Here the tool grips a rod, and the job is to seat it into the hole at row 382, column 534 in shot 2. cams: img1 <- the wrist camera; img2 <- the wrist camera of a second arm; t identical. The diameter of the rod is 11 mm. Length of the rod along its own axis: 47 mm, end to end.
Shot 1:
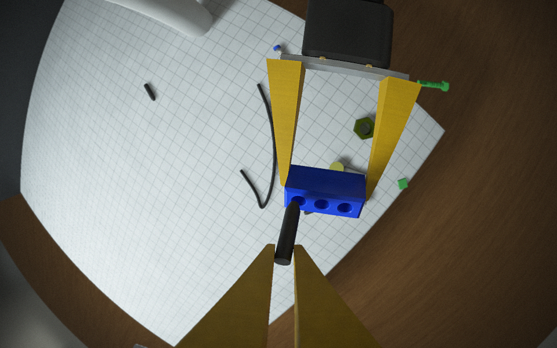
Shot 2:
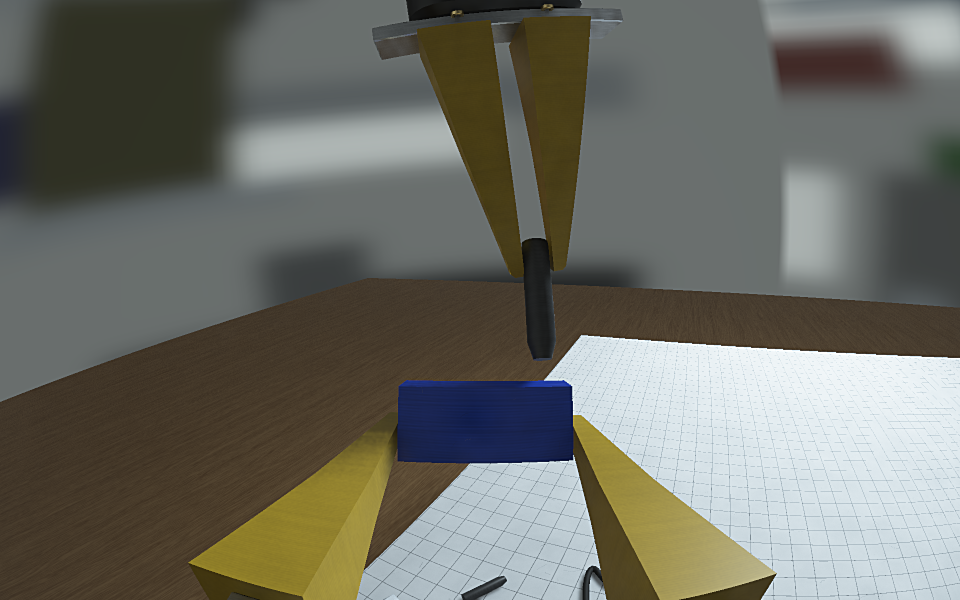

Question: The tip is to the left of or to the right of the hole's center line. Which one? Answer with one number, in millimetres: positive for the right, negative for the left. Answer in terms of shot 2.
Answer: 3.2

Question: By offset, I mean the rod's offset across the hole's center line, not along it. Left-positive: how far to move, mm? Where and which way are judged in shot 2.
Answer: 3.2 mm

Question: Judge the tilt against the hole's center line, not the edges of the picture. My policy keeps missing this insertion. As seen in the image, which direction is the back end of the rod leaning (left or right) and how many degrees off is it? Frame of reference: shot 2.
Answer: Left, 2 degrees

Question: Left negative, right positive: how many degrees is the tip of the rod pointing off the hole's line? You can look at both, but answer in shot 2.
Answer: 2°

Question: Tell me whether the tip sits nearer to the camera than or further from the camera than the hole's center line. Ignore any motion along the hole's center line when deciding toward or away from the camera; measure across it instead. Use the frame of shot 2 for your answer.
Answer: nearer

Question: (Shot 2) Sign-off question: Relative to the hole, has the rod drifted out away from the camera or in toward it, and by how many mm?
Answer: In toward the camera, 5.6 mm
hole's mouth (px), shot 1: (298, 201)
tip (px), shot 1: (294, 204)
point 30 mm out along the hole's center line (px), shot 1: (291, 233)
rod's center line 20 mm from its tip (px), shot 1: (289, 226)
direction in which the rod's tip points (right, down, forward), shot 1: [0.20, -0.69, 0.69]
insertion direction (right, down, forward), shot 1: [0.23, -0.66, 0.71]
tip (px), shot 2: (542, 359)
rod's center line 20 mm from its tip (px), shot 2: (539, 308)
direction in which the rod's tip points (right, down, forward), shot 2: [0.02, 0.95, -0.30]
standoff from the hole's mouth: 8.2 mm
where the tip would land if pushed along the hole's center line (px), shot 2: (543, 381)
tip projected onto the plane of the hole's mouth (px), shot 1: (296, 195)
